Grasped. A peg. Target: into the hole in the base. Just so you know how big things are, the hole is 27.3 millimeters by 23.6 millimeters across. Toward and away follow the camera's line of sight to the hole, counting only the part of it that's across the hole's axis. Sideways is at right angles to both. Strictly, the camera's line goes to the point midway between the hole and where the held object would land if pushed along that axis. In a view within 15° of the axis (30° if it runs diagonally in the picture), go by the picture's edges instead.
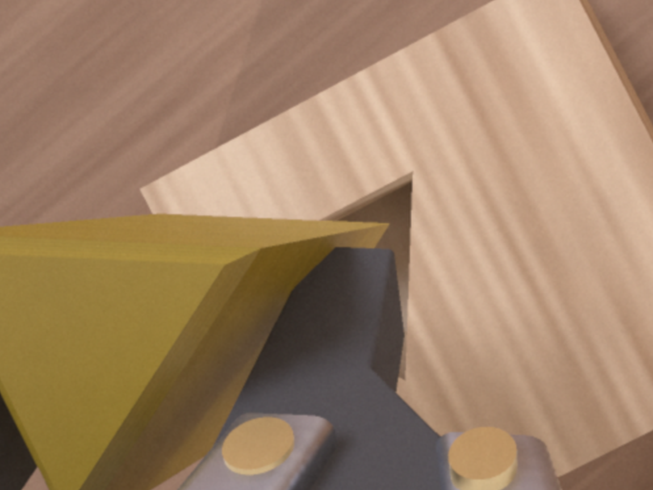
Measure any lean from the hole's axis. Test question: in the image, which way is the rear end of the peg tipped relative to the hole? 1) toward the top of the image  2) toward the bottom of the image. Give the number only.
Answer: 1

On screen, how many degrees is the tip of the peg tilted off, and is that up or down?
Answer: 2°, down

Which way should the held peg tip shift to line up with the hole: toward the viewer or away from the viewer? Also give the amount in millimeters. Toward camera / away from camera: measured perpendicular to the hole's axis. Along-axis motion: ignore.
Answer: Away, 2 mm

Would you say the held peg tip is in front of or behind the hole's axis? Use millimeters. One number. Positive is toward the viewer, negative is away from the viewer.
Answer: 2

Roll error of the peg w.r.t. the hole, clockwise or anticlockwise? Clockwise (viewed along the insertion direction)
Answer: Clockwise

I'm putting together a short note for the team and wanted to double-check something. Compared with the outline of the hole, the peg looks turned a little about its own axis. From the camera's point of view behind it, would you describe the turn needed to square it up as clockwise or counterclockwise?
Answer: Counterclockwise

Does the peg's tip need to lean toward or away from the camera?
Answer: It needs to lean toward the camera.

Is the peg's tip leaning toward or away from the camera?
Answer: It's leaning away from the camera.

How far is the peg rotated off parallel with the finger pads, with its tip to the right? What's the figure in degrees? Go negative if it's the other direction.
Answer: 0

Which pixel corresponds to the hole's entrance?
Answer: (349, 273)

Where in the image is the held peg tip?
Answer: (275, 283)

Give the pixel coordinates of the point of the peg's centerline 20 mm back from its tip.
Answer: (188, 309)

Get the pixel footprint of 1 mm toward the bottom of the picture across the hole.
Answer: 7.7

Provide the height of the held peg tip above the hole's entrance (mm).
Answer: 24 mm

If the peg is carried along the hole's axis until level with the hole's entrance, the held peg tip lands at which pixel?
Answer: (353, 252)

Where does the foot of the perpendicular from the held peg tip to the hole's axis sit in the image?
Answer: (270, 308)

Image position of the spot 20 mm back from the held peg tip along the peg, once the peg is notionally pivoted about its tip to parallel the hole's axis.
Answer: (176, 323)
